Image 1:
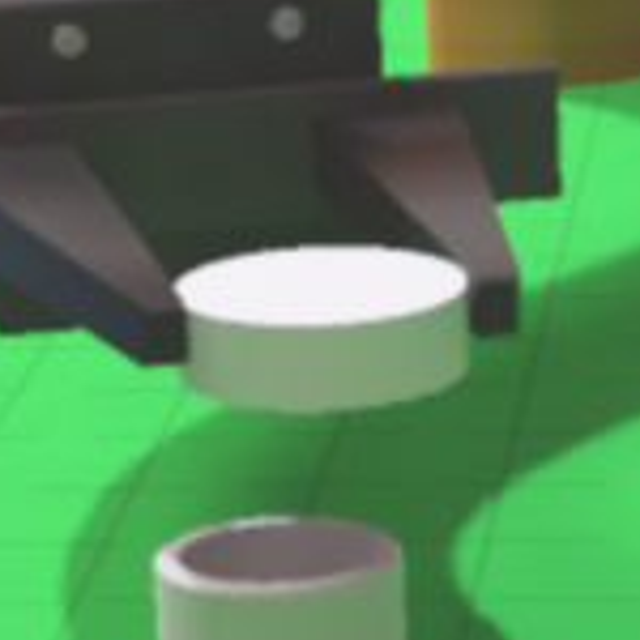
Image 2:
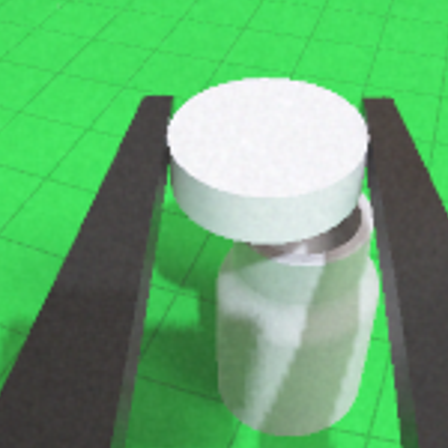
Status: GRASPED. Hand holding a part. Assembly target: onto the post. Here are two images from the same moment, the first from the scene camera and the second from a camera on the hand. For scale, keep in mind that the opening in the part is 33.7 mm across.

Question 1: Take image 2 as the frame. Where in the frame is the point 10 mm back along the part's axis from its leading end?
(268, 138)
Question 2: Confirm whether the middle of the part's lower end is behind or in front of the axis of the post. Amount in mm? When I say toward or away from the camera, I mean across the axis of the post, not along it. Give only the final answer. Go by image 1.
12.9 mm behind
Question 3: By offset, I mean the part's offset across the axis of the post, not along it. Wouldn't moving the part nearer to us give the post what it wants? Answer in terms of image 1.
Yes
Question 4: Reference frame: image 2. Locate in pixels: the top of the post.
(304, 213)
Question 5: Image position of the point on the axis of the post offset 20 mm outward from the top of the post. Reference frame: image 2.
(309, 145)
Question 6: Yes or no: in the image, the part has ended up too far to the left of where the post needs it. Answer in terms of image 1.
No
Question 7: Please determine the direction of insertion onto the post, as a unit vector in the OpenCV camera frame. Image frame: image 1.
[0.04, 0.94, 0.35]
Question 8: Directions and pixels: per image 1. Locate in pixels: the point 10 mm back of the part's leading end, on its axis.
(320, 297)
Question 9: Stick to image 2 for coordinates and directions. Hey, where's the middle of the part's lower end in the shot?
(266, 177)
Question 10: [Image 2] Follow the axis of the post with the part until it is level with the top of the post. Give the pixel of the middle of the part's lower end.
(264, 248)
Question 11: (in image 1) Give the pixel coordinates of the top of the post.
(278, 552)
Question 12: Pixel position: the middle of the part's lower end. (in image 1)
(323, 370)
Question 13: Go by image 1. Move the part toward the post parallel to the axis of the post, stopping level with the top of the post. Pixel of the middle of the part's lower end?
(329, 521)
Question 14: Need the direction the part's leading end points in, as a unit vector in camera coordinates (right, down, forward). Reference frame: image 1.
[0.04, 0.93, 0.36]
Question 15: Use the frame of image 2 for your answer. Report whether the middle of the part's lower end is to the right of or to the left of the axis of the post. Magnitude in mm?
8.4 mm left
